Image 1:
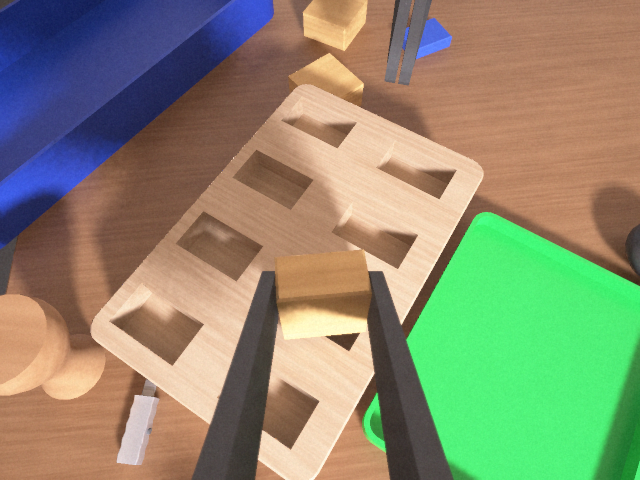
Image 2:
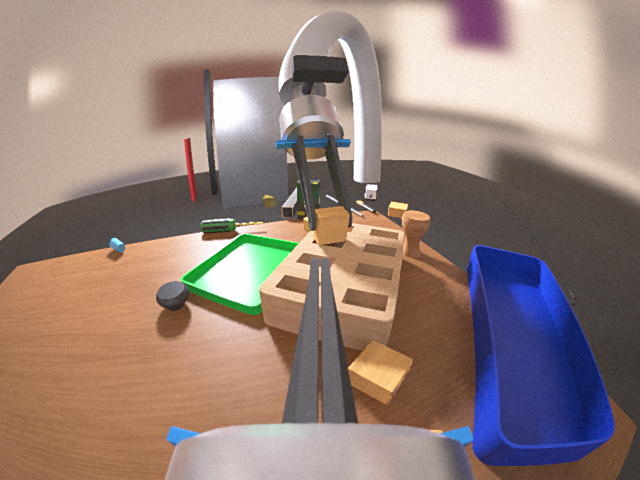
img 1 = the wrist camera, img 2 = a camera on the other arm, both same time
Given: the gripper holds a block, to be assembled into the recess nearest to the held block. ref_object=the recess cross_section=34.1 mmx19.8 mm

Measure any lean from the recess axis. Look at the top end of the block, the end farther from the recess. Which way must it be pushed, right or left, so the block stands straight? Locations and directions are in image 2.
Left

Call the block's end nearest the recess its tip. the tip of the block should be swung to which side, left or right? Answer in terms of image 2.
right

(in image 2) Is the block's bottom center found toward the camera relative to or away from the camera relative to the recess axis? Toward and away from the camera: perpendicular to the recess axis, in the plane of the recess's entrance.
away

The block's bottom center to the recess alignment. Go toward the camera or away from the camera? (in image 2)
toward

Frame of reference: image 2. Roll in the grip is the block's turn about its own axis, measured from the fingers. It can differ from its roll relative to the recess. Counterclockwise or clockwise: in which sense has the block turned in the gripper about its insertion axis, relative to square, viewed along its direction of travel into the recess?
Counterclockwise

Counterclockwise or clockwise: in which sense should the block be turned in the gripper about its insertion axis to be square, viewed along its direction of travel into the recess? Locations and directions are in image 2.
Clockwise

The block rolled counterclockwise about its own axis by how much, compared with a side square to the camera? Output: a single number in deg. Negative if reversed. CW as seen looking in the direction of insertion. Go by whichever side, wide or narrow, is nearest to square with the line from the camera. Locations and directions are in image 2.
22

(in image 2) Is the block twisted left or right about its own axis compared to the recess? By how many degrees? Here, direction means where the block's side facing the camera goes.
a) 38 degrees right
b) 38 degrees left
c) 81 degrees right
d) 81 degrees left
a

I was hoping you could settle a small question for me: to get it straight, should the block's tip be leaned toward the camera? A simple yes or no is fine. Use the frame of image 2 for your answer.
Yes

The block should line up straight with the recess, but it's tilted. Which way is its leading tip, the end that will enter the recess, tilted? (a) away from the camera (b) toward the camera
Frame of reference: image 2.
a
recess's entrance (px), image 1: (326, 309)
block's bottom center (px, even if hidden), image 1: (322, 316)
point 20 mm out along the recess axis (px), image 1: (326, 293)
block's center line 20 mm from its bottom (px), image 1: (322, 293)
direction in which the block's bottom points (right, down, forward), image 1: [0.01, 0.56, 0.83]
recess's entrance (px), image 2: (329, 241)
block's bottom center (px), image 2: (329, 239)
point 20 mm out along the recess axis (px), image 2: (329, 224)
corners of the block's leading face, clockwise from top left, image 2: (314, 237), (339, 233), (345, 241), (318, 245)
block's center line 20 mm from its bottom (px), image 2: (330, 223)
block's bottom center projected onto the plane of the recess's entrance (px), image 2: (329, 240)
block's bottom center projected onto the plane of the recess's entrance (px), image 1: (322, 316)

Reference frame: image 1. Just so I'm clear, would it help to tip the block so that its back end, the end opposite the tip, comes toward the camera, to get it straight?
Yes
